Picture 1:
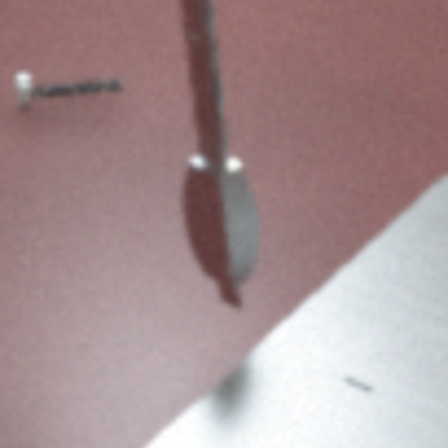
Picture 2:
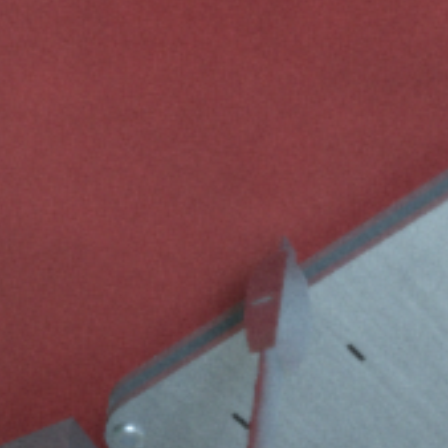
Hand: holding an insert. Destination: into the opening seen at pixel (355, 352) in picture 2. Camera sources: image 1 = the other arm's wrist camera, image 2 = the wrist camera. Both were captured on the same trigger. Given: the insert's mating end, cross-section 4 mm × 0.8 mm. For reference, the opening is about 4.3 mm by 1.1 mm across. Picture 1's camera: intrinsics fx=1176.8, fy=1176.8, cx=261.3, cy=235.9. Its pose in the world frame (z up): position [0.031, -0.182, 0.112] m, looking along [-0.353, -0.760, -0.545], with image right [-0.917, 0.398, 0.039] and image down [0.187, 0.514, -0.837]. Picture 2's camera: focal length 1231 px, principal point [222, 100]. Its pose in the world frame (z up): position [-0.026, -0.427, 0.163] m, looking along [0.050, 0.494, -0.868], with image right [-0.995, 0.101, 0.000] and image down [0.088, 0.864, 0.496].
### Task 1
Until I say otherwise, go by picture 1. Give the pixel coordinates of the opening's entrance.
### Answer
[357, 384]
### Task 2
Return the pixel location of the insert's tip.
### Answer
[230, 303]
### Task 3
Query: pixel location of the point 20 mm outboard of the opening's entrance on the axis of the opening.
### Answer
[370, 264]
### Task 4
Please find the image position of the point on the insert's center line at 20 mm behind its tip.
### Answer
[218, 196]
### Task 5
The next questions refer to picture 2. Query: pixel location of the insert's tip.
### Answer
[288, 244]
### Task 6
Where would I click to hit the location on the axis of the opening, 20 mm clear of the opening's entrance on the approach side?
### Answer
[368, 442]
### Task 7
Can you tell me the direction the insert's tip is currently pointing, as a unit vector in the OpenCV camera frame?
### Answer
[0.13, -0.55, 0.83]
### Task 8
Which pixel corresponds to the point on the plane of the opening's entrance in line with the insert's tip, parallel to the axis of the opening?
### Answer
[288, 243]
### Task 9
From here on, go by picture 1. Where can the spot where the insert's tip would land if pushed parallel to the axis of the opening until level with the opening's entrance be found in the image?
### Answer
[230, 304]
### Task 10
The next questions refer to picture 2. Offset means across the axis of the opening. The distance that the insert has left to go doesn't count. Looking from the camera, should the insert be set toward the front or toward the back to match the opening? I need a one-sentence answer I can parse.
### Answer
It should be set toward the back.
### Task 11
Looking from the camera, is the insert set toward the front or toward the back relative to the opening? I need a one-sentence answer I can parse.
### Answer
It is set toward the front.
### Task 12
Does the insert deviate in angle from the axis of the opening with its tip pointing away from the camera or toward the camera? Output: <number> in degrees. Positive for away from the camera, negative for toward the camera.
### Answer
-3
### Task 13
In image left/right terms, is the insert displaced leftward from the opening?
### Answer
Yes
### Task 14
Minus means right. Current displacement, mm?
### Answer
8.8 mm
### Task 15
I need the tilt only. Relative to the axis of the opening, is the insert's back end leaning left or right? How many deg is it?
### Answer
left, 8 deg
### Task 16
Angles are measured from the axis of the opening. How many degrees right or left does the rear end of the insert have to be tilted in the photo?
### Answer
8° right.
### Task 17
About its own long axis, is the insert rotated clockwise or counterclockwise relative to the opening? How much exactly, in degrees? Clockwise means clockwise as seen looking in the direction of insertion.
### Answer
Unclear from this view: somewhere between 33 deg clockwise and 1 deg counterclockwise. A closer look or another angle would help.
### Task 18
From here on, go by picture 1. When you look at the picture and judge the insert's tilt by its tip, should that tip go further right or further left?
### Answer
The tip should go further left.
